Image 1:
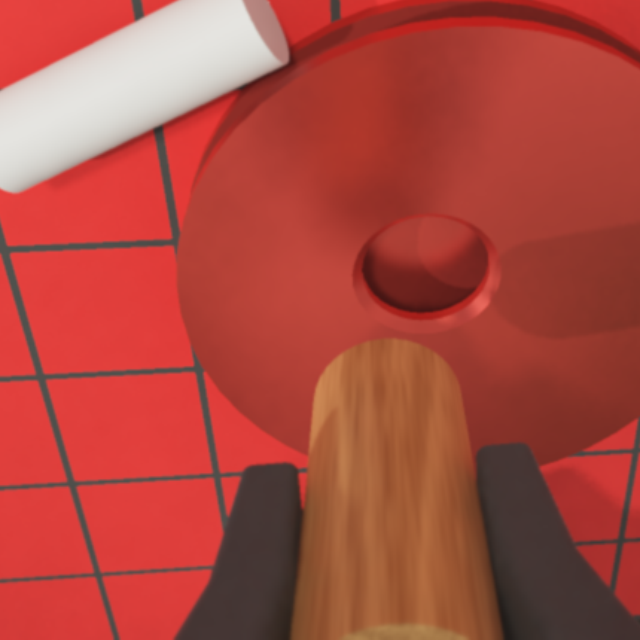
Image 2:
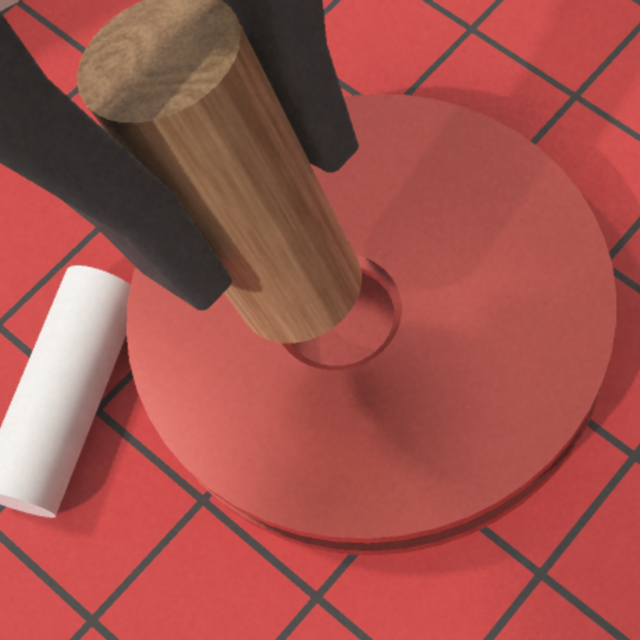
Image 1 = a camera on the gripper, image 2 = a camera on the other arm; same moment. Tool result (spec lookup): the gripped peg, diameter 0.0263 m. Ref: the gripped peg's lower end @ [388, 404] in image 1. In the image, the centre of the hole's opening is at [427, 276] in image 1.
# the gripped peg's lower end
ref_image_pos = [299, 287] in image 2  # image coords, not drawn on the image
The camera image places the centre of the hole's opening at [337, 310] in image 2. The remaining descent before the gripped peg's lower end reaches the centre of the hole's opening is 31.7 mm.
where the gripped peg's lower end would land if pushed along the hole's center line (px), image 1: [380, 293]

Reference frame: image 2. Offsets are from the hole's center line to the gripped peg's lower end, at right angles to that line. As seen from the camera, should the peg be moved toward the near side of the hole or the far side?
far
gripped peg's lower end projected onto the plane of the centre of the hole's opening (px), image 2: [323, 349]
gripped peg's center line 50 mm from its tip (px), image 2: [197, 118]

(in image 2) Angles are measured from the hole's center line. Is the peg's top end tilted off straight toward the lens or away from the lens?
Away from the lens, 10 degrees.

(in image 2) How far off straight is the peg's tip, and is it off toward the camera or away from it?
10°, toward the camera
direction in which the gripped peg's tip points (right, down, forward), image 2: [0.20, 0.44, 0.88]
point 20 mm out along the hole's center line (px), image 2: [324, 270]

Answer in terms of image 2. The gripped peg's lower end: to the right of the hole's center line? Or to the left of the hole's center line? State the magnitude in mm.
left, 6 mm
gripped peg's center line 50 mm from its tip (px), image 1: [396, 620]
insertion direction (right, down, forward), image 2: [0.03, 0.34, 0.94]

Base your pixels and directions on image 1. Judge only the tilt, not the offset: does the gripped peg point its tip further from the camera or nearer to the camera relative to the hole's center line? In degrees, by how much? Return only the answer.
further, 12 deg
